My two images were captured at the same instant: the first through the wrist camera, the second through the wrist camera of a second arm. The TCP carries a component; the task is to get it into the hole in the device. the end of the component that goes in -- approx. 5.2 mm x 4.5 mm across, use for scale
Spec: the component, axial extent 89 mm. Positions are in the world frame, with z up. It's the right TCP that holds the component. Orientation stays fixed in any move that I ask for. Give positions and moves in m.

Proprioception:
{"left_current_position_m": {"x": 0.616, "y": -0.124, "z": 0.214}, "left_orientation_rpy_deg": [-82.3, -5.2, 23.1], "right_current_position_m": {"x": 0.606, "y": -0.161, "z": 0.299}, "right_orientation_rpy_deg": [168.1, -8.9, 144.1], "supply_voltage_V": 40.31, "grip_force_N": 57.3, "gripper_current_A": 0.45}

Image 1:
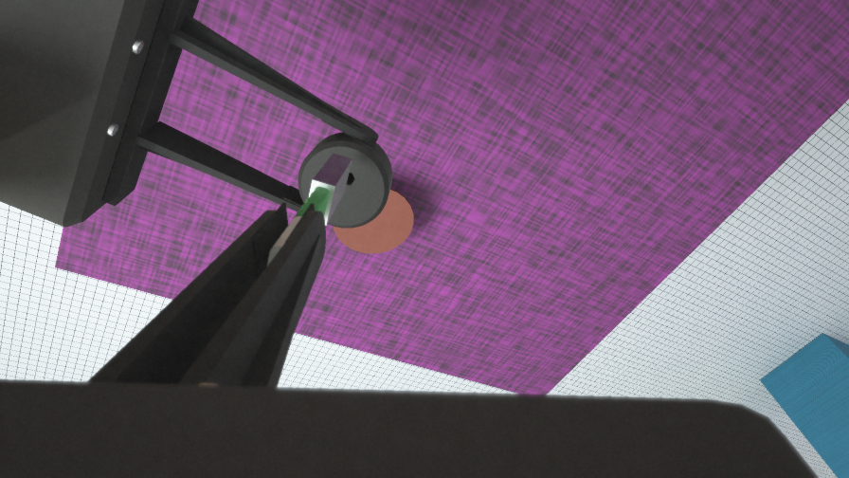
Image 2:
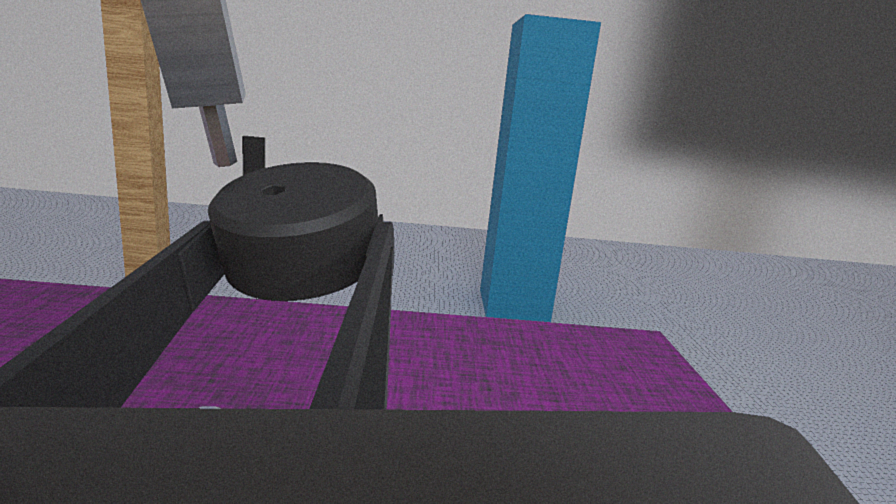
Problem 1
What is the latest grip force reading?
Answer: 57.3 N
